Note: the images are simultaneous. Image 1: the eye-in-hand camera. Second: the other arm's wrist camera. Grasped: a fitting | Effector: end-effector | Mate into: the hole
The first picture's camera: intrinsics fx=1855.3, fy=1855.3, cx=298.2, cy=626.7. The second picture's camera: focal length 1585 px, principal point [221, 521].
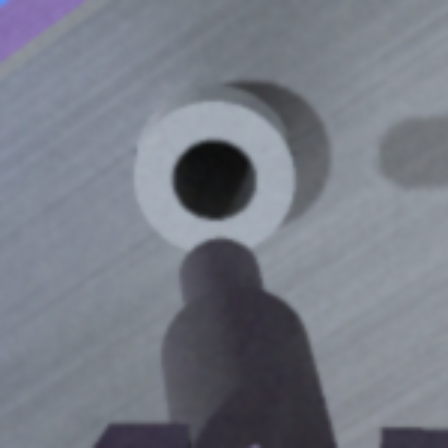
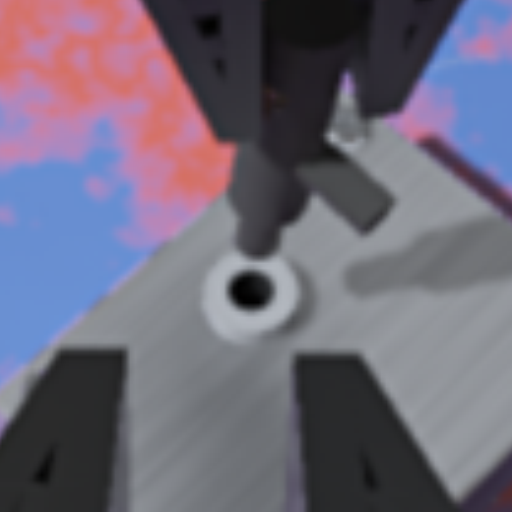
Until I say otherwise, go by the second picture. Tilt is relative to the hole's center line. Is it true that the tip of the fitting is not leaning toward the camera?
Yes
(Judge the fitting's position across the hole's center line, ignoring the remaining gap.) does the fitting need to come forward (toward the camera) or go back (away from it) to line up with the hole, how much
back, 1.2 mm
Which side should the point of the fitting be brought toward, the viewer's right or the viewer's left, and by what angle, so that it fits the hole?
The viewer's right, 6°
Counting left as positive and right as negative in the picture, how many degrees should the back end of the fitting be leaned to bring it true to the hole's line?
6°
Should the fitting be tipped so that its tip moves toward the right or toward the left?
Its tip should move toward the right.
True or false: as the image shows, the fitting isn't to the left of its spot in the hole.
True
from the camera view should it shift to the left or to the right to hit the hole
to the left
